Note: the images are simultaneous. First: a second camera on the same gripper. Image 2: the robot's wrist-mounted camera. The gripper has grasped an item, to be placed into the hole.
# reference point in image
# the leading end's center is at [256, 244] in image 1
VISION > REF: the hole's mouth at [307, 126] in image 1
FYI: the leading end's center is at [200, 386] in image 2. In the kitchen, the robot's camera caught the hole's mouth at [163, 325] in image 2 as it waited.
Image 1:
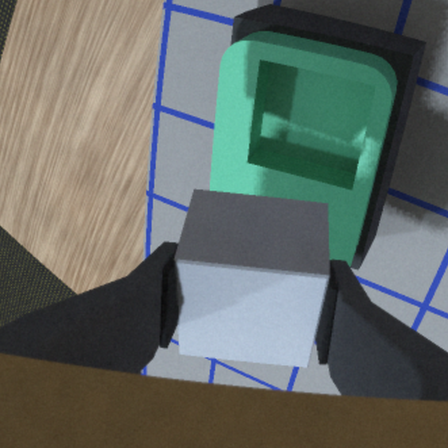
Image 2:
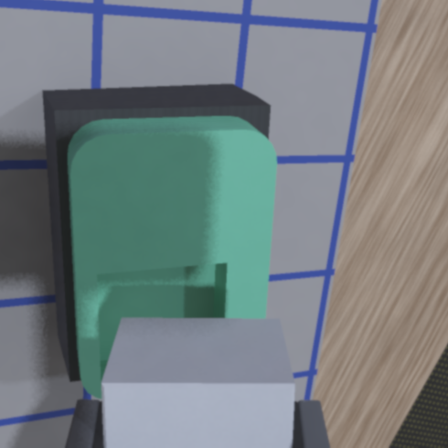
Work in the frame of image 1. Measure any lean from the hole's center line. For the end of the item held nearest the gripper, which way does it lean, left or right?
right
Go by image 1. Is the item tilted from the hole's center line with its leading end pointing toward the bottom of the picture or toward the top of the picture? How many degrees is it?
up, 8.2 degrees
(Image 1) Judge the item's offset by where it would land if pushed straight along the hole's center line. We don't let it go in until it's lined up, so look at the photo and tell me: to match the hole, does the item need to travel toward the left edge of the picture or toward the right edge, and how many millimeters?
Toward the right edge, 1.2 mm
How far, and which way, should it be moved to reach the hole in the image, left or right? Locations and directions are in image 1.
1.2 mm right
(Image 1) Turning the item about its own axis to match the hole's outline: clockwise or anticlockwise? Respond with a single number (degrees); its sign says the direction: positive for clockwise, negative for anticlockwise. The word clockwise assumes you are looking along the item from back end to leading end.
+0.6
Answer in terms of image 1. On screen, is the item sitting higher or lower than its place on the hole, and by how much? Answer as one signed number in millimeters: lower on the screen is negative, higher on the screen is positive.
-14.5 mm
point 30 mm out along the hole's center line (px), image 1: [279, 165]
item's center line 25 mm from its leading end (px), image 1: [247, 319]
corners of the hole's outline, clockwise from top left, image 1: [259, 59], [375, 86], [352, 190], [247, 162]
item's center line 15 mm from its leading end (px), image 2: [199, 431]
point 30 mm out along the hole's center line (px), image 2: [186, 391]
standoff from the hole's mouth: 47.2 mm
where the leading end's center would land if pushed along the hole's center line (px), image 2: [159, 280]
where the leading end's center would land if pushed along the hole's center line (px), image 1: [303, 167]
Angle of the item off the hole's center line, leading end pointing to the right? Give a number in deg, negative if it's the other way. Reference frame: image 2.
+12.2
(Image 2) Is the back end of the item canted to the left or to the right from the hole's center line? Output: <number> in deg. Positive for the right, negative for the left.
-12.2
